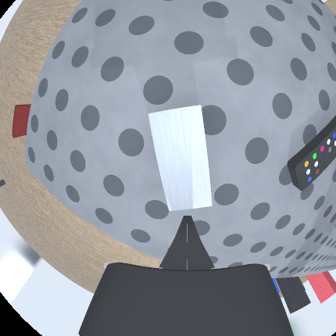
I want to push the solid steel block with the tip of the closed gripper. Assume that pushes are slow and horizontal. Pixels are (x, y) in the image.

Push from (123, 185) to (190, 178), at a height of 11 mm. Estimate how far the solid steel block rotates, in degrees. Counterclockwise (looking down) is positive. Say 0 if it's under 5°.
29
